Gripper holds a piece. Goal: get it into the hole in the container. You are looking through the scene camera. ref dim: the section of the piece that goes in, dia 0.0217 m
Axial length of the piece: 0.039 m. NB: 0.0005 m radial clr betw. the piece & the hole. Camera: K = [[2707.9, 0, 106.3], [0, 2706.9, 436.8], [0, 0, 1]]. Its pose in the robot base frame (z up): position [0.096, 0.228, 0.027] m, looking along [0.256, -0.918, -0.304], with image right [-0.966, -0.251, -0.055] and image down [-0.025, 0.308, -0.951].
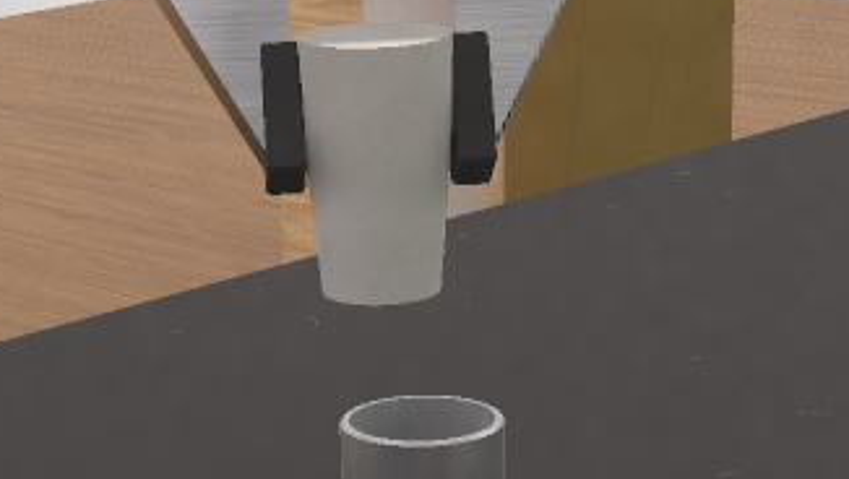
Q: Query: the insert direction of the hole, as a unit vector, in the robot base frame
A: [0.00, 0.00, -1.00]

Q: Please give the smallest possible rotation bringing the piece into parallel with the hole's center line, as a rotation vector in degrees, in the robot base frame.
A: [0, 0, 0]

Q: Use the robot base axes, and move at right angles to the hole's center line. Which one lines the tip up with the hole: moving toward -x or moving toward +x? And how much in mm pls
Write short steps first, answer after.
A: Move to the right ≈ 5.8 mm, along [-0.99, -0.16, 0.00]
Move further from the camera ≈ 0.0 mm, along [0.16, -0.99, 0.00]
x: 5.8 × -0.99 + 0.0 × 0.16 = -5.7 mm
Final answer: -x, 5.7 mm
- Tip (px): [381, 289]
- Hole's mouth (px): [421, 418]
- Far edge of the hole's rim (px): [421, 397]
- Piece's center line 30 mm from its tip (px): [376, 96]
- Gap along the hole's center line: 20.9 mm
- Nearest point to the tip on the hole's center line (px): [419, 288]
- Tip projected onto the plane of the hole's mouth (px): [384, 419]
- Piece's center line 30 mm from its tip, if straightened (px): [376, 96]
